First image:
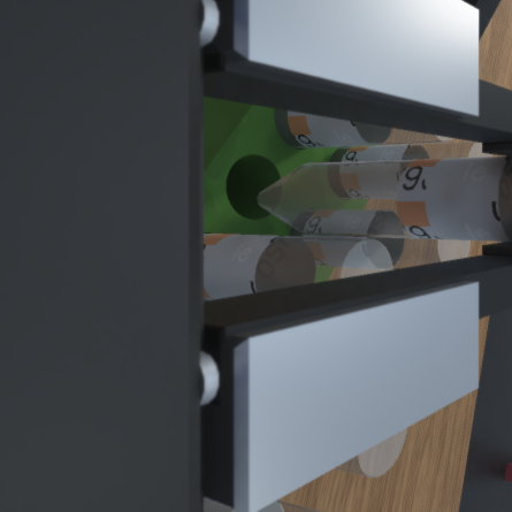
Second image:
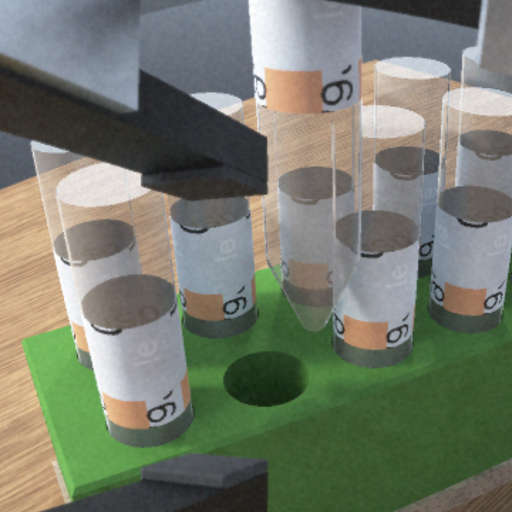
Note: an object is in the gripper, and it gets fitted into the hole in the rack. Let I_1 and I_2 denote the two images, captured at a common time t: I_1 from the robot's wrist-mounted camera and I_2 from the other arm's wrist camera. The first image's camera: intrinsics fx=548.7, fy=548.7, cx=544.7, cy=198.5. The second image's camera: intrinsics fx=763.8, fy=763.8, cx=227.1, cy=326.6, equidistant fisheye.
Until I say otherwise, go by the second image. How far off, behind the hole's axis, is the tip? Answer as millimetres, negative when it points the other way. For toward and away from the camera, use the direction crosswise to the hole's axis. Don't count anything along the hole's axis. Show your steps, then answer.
The second image: tip at [314, 324], hole at [266, 377]
The first image: tip at [264, 199], hole at [255, 187]
Let g be the gap along the axis, d the offset away from the second image's camera, and s the offset to the right in the second image
s ≈ 12.9 mm
In the second image it looks 12.6 mm out along the axis: 0.77 g + 0.64 d - 0.03 s = 12.6
In the first image it looks 4.0 mm across the axis (down is positive): 0.89 d + 0.45 s = 4.0
Solving: g = 18.6 mm, d = -2.0 mm
Final answer: -2.0

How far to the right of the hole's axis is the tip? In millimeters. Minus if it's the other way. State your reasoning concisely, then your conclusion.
Tip at [314, 324], hole at [266, 377]
Gap along the axis ≈ 18.5 mm
Pushed straight in, it lands at [314, 381]
Its miss has a component of 48.0 px to the right
Scale that way ≈ 3.72 px/mm
Offset = 48.0 / 3.72 = 12.9 mm
Final answer: 12.9

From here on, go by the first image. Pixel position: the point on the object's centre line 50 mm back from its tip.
[391, 199]

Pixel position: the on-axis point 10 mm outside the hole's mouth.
[276, 186]

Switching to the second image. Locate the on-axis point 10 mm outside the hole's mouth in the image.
[264, 348]

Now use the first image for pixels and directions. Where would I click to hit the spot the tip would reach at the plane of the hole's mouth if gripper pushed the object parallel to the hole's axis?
[224, 199]

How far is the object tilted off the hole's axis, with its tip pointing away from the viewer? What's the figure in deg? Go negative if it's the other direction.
0
